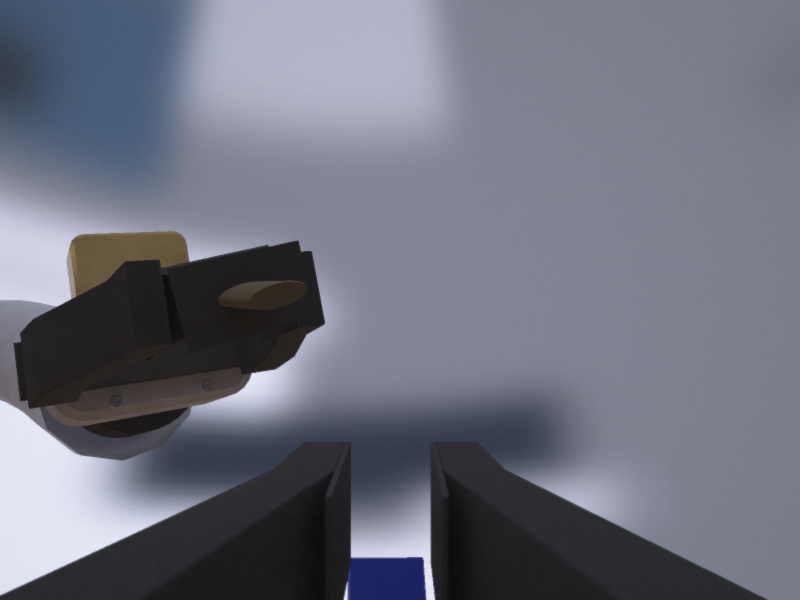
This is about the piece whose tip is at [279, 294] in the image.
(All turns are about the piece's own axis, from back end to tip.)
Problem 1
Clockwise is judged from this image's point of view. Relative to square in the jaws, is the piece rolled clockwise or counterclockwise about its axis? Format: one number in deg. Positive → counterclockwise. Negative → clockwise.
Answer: 9
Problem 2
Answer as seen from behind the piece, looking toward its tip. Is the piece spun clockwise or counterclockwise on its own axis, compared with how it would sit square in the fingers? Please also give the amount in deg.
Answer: clockwise, 9 deg
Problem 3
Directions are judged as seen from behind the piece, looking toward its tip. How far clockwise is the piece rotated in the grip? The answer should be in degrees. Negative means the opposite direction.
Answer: 9
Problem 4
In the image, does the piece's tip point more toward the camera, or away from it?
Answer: toward
